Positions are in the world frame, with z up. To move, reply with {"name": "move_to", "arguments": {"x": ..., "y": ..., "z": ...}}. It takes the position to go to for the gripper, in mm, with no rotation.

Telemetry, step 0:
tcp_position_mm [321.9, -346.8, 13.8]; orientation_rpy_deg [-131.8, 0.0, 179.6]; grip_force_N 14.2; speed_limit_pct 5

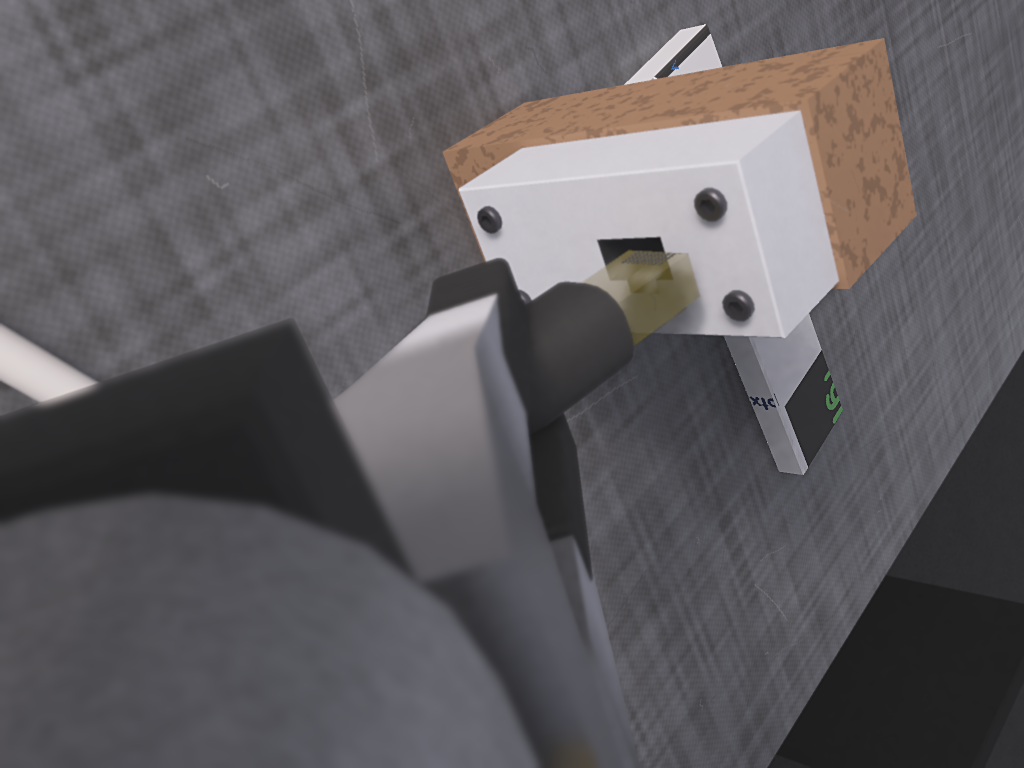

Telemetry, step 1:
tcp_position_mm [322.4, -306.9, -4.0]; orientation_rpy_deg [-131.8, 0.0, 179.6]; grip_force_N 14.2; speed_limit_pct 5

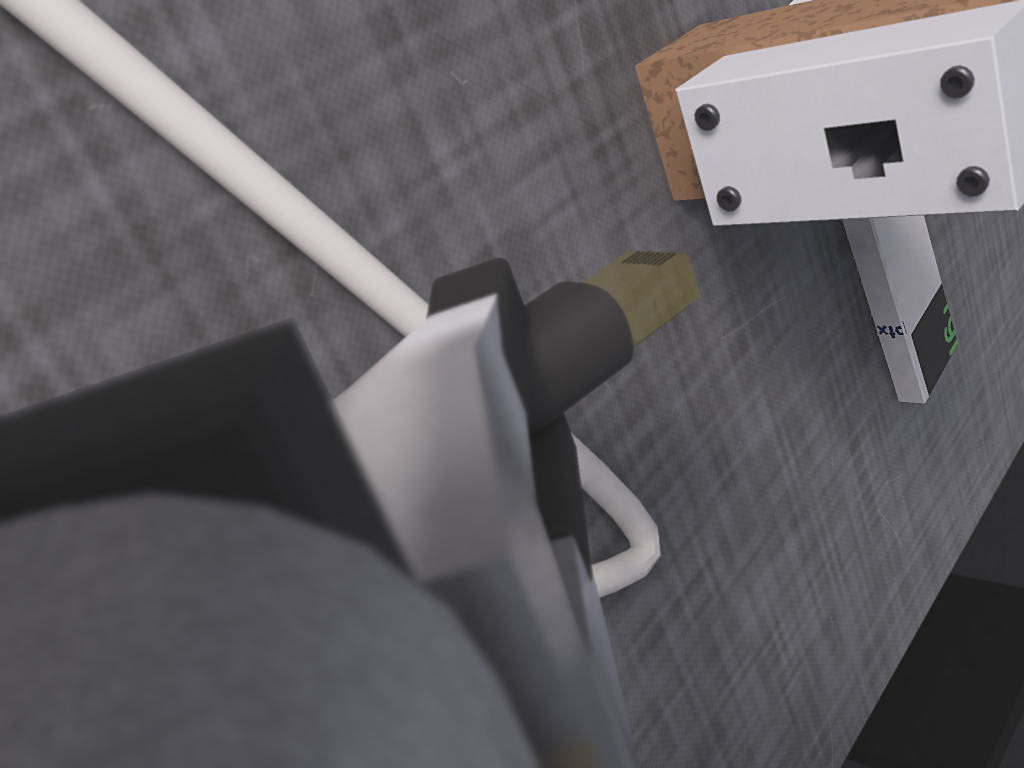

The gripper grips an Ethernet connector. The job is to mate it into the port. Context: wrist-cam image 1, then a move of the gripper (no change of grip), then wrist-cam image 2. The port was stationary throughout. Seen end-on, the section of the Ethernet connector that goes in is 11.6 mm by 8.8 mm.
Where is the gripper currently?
[322.4, -306.9, -4.0]
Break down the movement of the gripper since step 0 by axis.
[0.5, 39.9, -17.8]
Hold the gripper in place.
{"name": "move_to", "arguments": {"x": 322.4, "y": -306.9, "z": -4.0}}
